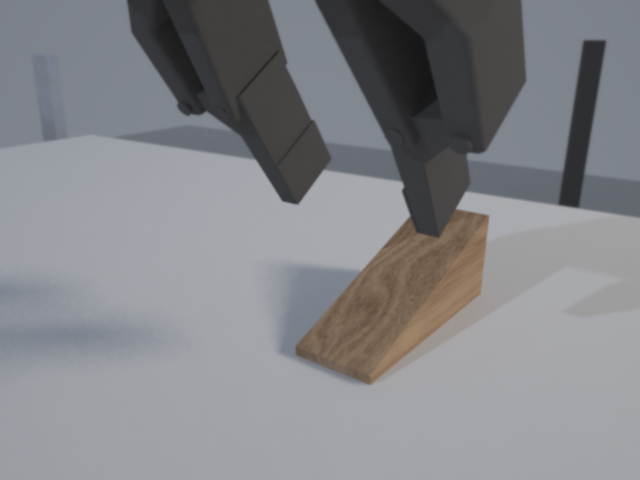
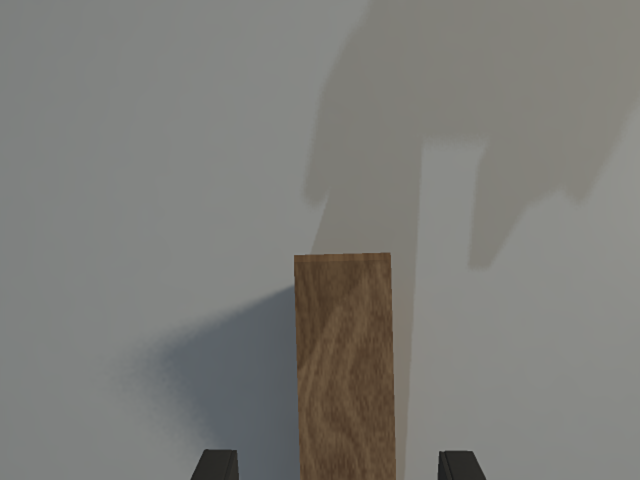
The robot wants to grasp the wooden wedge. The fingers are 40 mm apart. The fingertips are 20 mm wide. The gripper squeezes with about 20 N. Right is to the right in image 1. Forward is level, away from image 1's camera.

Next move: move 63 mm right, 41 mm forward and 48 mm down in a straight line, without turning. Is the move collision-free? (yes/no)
no
